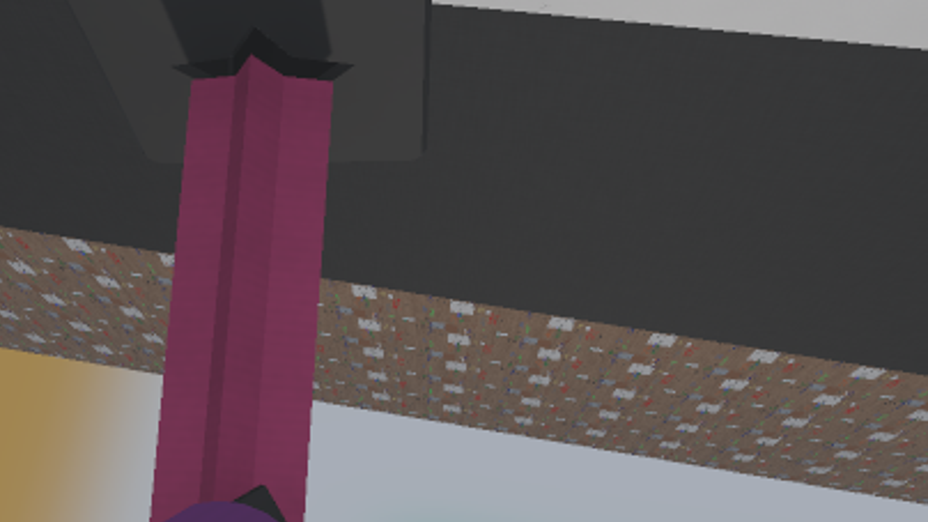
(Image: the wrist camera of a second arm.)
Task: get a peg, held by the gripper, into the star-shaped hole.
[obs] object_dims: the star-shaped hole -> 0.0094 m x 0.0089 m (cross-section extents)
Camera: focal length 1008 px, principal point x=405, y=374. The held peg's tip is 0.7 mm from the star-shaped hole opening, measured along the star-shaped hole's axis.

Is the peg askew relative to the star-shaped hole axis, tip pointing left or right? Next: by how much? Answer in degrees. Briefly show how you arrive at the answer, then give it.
Tip at x=266, y=91
20 mm back along its center line: x=241, y=414
If it were straight, that would be at x=255, y=407
The difference has a component of 13.8 px left
At about 17.89 px/mm, that's 13.8 / 17.89 = 0.8 mm
Its rear end leans asin(0.8 / 20) = 2° that way, so its tip points right
So: 2° right

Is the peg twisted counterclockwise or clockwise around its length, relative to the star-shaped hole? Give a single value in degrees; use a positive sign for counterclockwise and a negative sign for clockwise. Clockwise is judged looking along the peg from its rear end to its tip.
3

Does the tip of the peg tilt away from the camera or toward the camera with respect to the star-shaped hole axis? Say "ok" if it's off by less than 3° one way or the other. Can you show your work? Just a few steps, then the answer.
Tip at x=266, y=91
20 mm back along its center line: x=241, y=414
If it were straight, that would be at x=255, y=407
The difference has a component of 9.5 px away from the camera
At about 4.51 px/mm, that's 9.5 / 4.51 = 2.1 mm
Its rear end leans asin(2.1 / 20) = 6° that way, so its tip points toward the camera
So: Toward
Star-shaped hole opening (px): x=266, y=82
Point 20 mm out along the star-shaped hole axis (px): x=254, y=395
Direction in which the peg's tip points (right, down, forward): [0.05, -0.98, 0.19]
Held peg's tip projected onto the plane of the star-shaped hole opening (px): x=267, y=82
